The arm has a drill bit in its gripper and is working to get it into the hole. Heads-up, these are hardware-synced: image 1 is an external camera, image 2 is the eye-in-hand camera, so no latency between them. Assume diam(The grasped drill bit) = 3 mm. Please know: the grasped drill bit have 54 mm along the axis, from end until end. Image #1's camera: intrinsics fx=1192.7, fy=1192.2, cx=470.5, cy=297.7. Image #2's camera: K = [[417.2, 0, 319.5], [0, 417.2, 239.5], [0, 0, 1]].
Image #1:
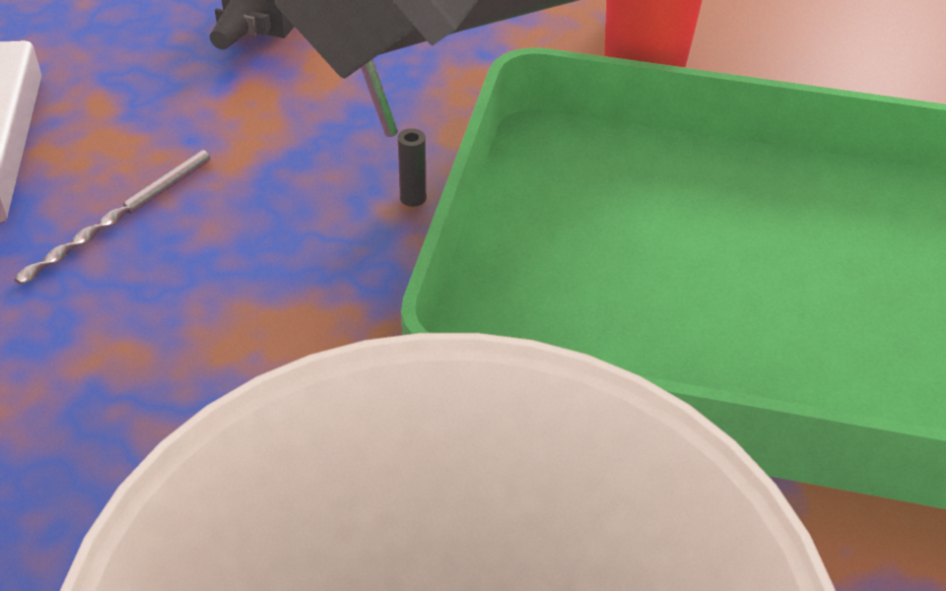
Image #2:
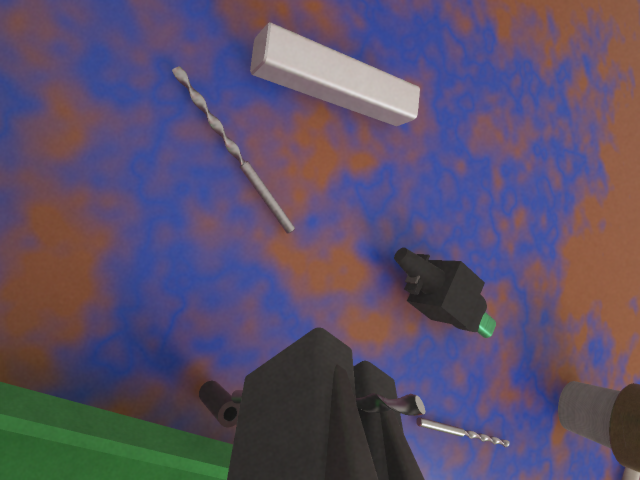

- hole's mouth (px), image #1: (411, 136)
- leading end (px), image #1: (392, 134)
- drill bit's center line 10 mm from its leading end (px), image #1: (377, 94)
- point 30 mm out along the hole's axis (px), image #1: (408, 17)
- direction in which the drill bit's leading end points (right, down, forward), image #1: [0.26, 0.76, 0.60]
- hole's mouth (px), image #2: (230, 414)
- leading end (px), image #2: (236, 396)
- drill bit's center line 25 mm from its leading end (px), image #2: (299, 399)
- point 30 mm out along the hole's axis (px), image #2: (285, 473)
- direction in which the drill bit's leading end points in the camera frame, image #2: [-0.64, 0.25, 0.73]
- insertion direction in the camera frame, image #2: [-0.51, 0.01, 0.86]
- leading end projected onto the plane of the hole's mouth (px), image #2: (235, 395)
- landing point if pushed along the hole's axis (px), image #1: (392, 135)

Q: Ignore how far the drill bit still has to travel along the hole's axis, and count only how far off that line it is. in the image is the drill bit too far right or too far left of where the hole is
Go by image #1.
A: too far left

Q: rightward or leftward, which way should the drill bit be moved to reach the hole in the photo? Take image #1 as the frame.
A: rightward

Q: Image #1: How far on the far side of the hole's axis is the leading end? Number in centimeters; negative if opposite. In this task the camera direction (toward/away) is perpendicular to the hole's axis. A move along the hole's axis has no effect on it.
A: 0.06

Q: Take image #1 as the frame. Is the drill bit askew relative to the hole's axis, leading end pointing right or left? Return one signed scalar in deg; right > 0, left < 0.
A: 15

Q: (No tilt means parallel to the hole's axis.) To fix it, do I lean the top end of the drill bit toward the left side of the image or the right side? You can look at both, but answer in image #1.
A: Right side

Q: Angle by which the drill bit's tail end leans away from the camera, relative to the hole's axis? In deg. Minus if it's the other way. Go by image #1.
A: 8

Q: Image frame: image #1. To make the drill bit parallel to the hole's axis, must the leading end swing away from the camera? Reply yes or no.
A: yes
